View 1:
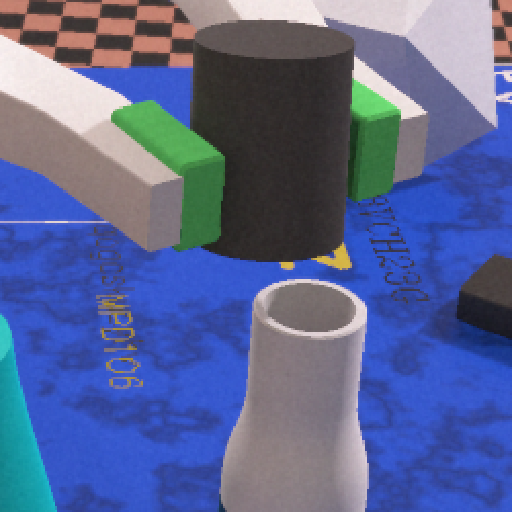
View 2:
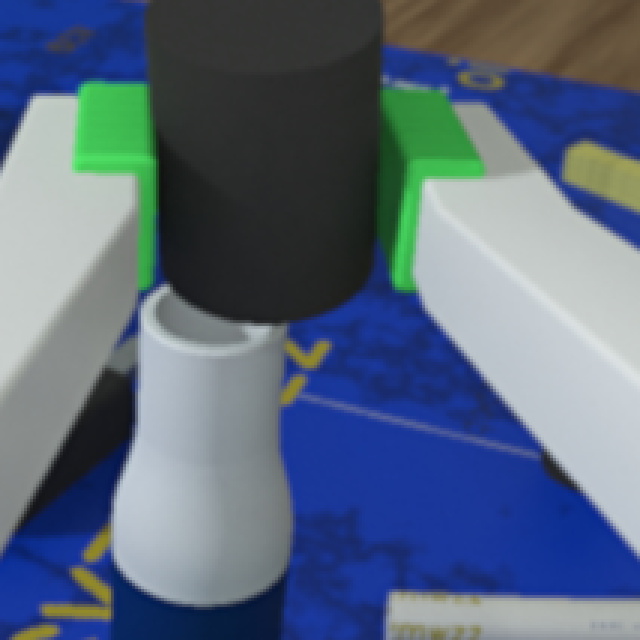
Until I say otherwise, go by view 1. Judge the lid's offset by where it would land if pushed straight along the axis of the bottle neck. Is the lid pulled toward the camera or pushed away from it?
pushed
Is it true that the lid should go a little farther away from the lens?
No
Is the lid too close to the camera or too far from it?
Too far
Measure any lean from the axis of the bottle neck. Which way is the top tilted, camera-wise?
Away from the camera.
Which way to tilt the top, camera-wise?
Toward the camera.
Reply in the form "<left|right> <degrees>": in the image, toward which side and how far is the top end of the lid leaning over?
left 2
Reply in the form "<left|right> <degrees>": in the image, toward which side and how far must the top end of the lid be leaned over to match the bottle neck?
right 2
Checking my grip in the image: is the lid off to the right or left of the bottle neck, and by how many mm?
Left, 6 mm
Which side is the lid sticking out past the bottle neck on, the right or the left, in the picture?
left
